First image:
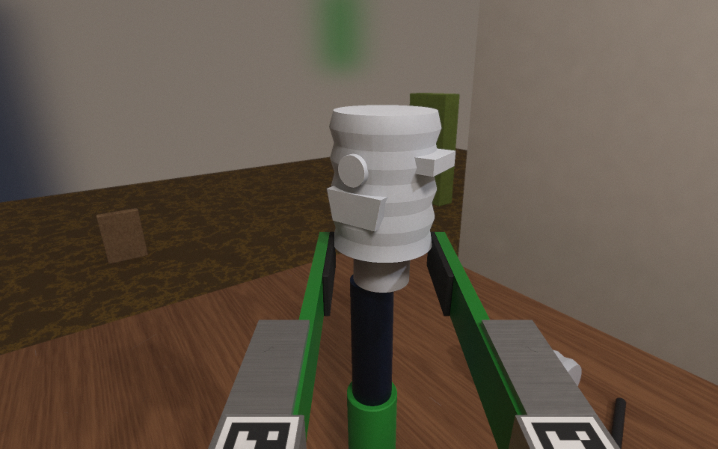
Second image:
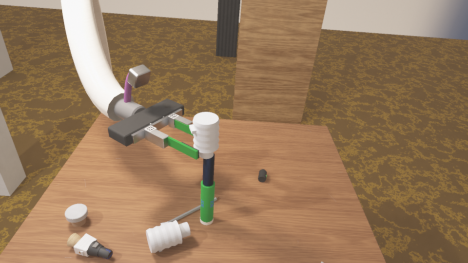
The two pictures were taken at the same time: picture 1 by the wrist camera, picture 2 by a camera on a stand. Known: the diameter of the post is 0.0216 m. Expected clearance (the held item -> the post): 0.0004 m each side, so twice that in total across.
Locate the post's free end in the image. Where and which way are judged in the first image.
(371, 279)
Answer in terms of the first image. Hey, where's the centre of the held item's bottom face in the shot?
(381, 278)
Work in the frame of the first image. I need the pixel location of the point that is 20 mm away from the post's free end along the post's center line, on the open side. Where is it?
(371, 241)
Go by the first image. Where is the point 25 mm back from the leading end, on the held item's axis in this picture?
(382, 230)
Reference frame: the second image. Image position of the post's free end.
(209, 155)
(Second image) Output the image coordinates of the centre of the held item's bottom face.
(206, 154)
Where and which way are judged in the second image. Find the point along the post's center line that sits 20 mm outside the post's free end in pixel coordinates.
(209, 146)
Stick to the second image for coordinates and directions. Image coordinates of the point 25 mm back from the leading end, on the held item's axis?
(206, 143)
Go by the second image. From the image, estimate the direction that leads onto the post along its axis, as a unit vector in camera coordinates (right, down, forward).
[-0.07, 0.83, 0.55]
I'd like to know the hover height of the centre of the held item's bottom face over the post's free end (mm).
2.1
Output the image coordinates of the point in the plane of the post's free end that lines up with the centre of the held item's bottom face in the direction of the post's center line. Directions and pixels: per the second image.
(206, 155)
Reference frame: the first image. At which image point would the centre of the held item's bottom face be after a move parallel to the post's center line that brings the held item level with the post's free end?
(381, 282)
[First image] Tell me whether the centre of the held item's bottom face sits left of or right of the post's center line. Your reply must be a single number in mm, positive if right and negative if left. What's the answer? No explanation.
4.5
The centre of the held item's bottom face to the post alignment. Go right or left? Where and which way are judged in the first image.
Left
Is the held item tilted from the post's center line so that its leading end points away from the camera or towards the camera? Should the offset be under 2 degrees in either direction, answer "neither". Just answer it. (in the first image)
neither
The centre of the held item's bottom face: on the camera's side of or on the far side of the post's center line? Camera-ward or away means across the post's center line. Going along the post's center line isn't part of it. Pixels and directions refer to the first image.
Camera's side
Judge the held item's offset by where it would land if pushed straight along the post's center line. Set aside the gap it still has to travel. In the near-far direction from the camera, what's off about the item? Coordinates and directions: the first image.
It's too near the camera.
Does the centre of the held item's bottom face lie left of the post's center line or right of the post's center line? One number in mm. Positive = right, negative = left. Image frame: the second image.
-4.9
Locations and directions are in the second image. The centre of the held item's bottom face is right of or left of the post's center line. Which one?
Left
